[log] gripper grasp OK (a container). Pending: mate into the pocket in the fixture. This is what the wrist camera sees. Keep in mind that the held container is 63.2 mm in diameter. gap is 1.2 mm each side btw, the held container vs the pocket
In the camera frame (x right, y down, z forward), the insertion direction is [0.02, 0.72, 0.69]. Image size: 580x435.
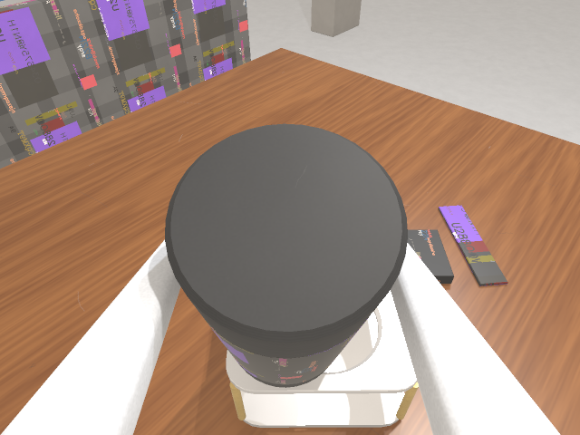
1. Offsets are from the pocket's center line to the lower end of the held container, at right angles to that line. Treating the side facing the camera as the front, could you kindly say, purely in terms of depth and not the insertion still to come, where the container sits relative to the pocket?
In front of it
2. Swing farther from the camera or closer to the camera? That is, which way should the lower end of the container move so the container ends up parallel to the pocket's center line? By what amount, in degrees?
Closer, 20°
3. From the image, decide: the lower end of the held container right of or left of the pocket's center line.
Left
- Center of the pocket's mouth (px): (324, 319)
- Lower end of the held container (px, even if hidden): (285, 327)
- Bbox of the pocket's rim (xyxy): [270, 277, 378, 370]
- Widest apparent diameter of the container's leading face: 107 px
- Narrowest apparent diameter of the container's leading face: 105 px
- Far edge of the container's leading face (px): (288, 276)
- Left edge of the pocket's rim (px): (270, 317)
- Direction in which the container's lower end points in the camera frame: [0.00, 0.44, 0.90]
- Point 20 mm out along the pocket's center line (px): (325, 300)
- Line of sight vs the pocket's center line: 33°
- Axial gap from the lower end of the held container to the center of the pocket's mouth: 15.3 mm
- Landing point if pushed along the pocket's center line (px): (285, 341)
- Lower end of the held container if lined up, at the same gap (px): (325, 305)
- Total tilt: 20°
